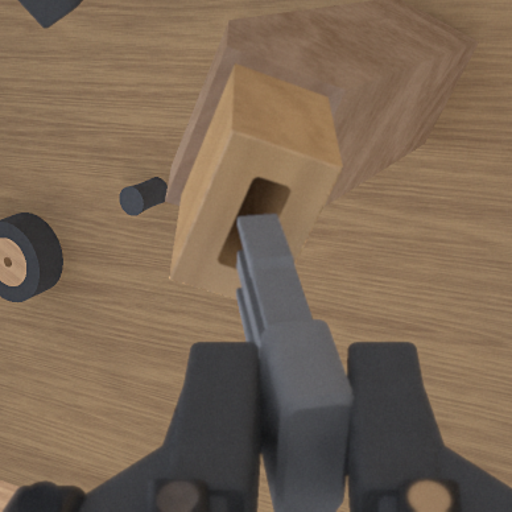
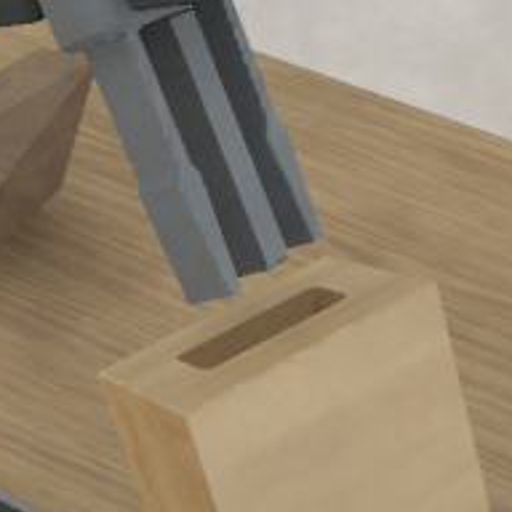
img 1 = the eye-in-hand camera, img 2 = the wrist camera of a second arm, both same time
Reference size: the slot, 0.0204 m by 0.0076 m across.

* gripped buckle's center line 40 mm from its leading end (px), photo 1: (305, 430)
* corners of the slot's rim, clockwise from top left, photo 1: (254, 175), (293, 188), (252, 274), (215, 262)
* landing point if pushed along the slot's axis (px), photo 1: (256, 237)

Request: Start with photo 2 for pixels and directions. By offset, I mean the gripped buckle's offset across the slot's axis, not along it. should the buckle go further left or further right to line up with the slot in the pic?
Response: further left

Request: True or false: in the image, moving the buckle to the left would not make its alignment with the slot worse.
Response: True
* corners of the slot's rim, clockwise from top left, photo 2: (173, 357), (313, 285), (351, 295), (206, 371)
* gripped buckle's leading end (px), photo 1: (256, 256)
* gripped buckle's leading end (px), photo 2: (257, 269)
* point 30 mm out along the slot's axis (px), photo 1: (253, 332)
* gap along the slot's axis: 6 mm
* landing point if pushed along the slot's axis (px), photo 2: (271, 316)

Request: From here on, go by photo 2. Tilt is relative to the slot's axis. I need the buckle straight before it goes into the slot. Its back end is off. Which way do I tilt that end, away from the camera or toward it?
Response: Toward the camera.

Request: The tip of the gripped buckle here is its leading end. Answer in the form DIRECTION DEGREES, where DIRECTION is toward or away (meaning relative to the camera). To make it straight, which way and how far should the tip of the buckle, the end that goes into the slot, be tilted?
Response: away 9

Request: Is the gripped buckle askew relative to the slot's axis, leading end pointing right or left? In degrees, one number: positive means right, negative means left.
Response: 5

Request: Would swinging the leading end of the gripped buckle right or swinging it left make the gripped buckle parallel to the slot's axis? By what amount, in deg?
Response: left, 5 degrees
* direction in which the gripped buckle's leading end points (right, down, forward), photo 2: [0.38, 0.89, 0.24]

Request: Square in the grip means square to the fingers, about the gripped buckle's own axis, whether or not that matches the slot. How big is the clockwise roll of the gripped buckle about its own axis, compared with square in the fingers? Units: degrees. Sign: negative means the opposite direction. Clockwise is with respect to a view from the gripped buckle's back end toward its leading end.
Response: 3

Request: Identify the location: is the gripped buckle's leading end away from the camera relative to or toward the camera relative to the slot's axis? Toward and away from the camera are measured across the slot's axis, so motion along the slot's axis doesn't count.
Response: away

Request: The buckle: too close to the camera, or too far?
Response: Too far
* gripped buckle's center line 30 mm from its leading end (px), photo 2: (157, 18)
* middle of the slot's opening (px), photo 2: (262, 326)
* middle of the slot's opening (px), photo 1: (253, 226)

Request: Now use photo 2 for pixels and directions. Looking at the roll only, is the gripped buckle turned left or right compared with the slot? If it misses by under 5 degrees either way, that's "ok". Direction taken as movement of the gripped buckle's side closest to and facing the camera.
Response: right

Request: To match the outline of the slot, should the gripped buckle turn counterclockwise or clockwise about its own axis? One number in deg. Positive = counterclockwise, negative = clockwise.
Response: -20
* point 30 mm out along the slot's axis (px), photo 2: (187, 74)

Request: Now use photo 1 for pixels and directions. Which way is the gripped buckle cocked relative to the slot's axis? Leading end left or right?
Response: left

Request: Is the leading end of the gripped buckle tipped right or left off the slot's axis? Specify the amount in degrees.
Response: left, 10 degrees
